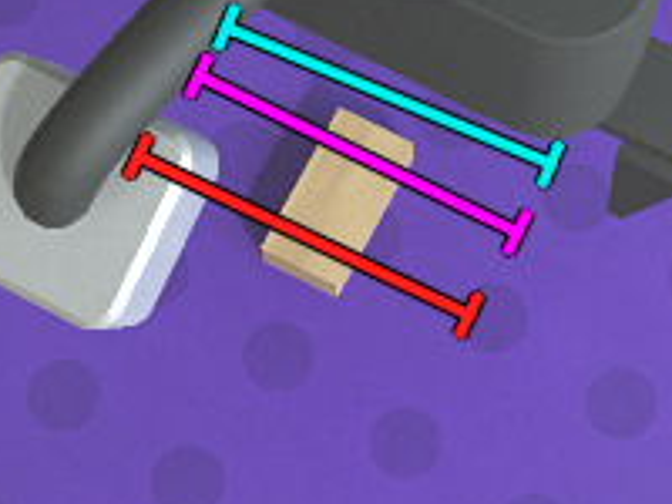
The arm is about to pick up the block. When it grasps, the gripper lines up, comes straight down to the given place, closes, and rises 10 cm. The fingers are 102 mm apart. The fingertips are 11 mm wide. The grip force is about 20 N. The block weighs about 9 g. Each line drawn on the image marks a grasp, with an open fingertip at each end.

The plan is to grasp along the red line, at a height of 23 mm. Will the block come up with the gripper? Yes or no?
No
